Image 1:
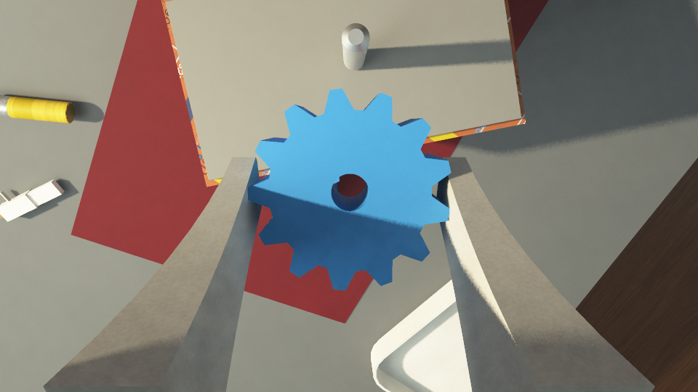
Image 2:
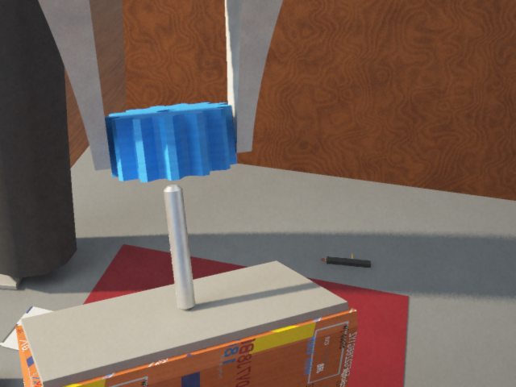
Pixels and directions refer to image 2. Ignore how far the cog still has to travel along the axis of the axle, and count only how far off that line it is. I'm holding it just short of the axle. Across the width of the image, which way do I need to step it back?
To the left.
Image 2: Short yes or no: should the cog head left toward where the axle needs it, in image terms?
Yes
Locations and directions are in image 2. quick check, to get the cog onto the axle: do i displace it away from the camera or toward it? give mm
away from the camera, 44.0 mm
